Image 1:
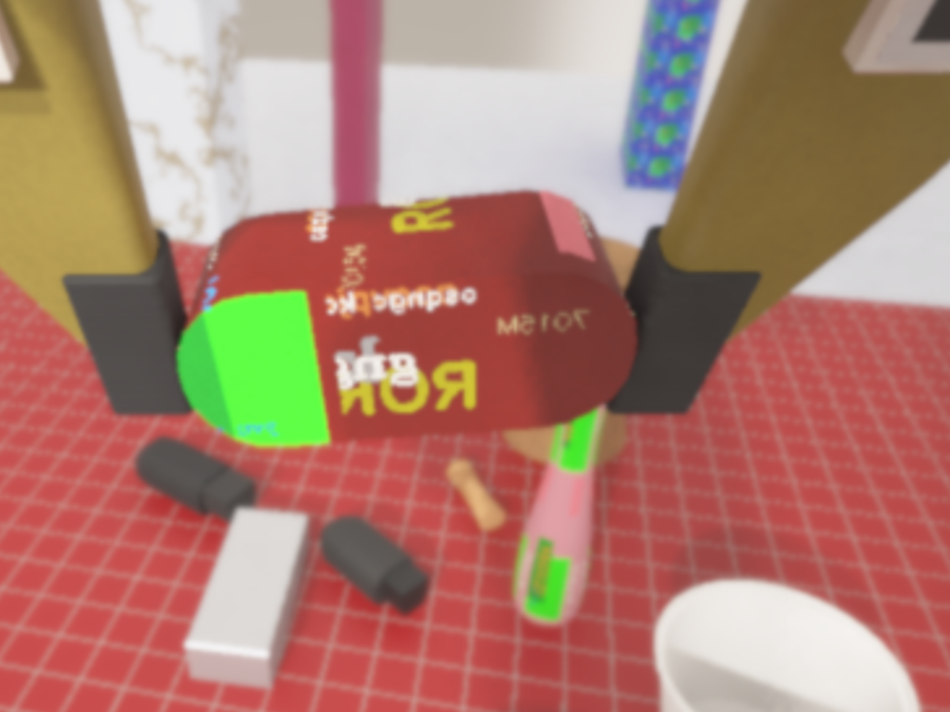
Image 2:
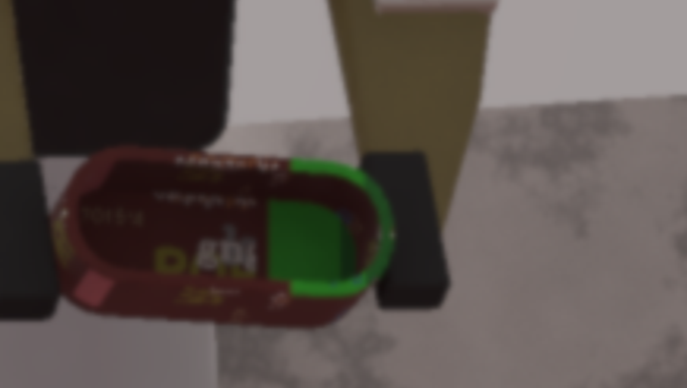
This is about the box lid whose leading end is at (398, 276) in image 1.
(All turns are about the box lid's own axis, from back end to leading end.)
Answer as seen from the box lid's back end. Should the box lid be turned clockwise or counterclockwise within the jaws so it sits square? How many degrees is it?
clockwise, 6°

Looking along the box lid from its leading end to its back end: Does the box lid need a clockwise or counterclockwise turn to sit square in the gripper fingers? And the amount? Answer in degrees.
counterclockwise, 6°

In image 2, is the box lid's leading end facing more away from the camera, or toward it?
toward

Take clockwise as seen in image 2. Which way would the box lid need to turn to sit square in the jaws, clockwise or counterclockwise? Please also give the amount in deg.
counterclockwise, 6°

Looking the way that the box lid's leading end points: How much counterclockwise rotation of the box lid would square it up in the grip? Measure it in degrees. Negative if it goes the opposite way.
-6
